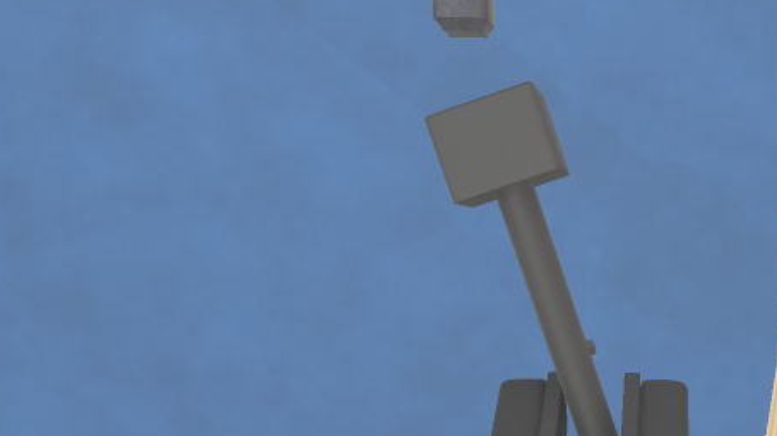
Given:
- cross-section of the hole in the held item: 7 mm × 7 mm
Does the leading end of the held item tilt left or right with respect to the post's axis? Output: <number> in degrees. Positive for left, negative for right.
18
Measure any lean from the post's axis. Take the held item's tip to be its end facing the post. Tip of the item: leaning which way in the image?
Left
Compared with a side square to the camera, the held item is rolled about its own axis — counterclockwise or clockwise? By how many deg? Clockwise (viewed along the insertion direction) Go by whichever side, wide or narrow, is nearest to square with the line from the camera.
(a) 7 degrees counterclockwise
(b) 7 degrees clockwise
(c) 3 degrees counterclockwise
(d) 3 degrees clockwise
a
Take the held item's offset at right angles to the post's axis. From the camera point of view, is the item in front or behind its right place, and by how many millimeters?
In front, 2 mm
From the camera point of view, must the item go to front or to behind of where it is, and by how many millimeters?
To behind, 2 mm
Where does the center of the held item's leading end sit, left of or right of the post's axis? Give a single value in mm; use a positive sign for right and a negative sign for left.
2
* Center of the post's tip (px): (464, 34)
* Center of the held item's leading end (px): (486, 106)
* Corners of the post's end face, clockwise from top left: (441, 30), (480, 30), (487, 38), (449, 38)
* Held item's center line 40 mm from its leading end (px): (593, 422)
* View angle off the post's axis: 79 degrees
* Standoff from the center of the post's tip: 8 mm
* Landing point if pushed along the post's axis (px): (484, 31)
